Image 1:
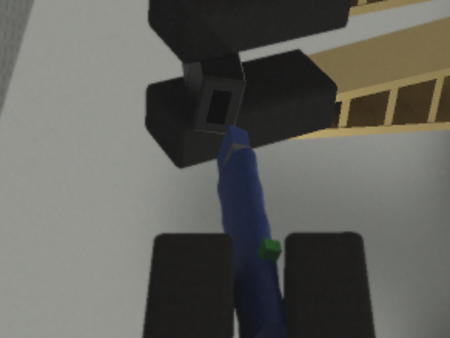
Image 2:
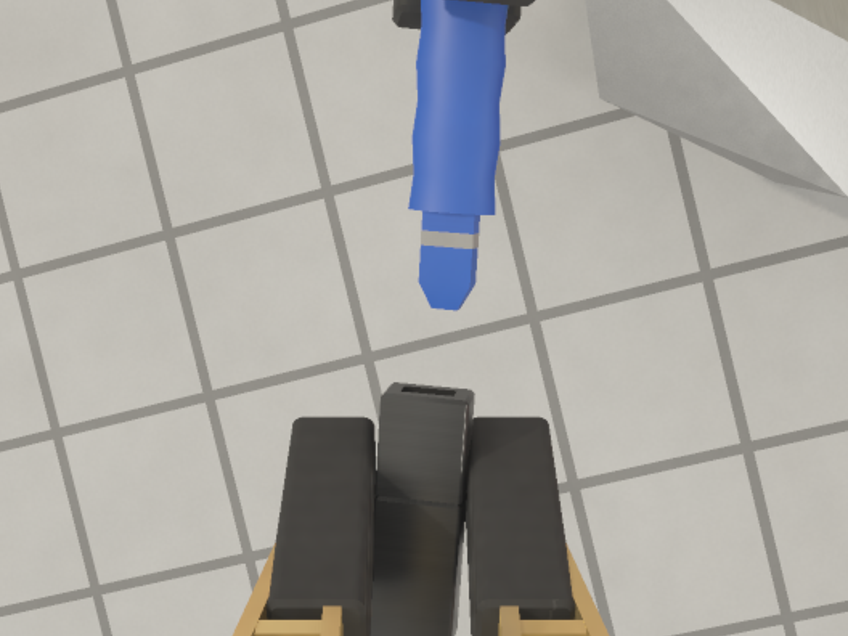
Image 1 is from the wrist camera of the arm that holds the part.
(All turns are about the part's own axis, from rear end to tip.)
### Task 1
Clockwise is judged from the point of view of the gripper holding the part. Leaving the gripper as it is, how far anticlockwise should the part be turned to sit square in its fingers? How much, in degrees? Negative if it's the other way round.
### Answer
21
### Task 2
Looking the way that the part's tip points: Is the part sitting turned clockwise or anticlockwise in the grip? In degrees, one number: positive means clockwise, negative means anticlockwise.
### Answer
21
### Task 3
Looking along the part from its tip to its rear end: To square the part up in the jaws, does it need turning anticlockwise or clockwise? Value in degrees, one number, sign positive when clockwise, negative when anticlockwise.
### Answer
21
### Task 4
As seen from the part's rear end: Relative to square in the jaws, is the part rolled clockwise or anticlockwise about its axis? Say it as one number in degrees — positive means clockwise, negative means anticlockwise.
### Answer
21
